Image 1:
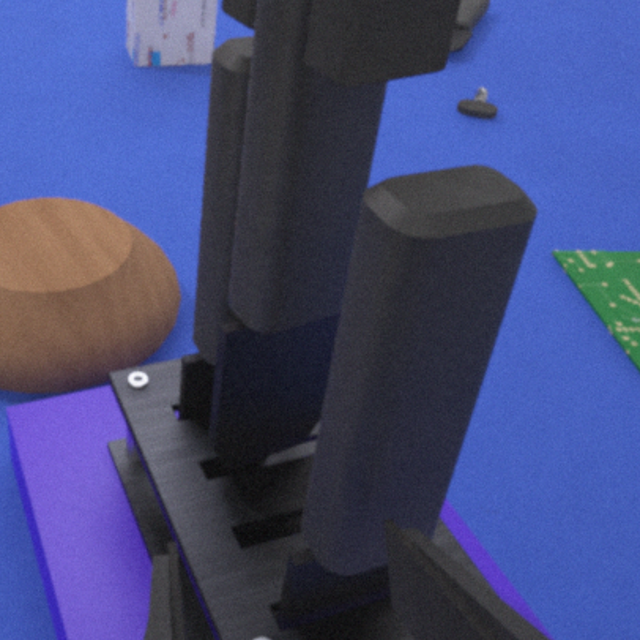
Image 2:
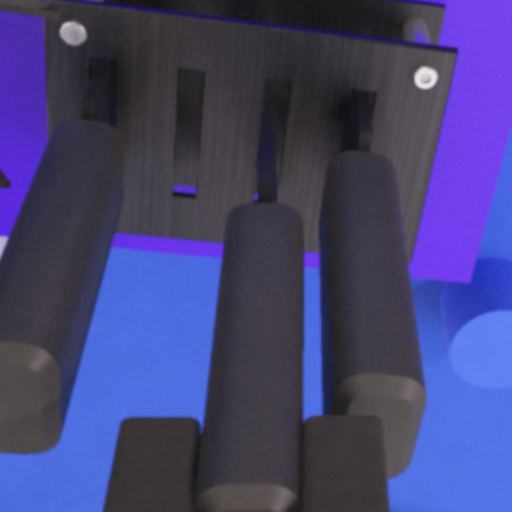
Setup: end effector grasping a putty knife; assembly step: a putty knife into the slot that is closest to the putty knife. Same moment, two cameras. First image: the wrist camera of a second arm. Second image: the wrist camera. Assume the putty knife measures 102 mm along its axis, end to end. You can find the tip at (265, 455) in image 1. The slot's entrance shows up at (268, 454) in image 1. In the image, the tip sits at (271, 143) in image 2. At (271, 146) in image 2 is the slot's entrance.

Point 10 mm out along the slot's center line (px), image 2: (269, 171)
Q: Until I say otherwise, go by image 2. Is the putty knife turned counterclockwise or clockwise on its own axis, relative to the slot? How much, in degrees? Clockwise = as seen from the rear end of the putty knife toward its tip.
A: 7° counterclockwise
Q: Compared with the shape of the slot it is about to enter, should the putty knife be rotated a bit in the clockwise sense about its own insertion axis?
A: Yes
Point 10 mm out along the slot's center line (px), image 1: (274, 418)
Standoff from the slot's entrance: 0 mm
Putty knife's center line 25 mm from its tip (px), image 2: (267, 210)
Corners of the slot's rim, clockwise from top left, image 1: (199, 462), (325, 431), (336, 447), (208, 479)
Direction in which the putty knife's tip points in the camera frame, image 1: [-0.04, 0.84, 0.55]
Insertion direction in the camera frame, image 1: [-0.04, 0.84, 0.55]
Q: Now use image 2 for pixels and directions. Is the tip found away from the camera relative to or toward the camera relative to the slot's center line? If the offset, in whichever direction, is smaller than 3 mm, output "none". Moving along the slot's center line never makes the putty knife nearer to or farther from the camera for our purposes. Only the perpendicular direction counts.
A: none
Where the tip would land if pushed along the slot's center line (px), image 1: (265, 455)
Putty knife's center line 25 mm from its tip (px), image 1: (278, 360)
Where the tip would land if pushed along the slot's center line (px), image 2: (271, 142)
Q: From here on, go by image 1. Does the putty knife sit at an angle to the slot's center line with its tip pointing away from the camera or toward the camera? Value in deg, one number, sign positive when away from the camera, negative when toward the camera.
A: 0
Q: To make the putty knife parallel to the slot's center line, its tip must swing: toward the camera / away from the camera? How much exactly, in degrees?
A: 0°
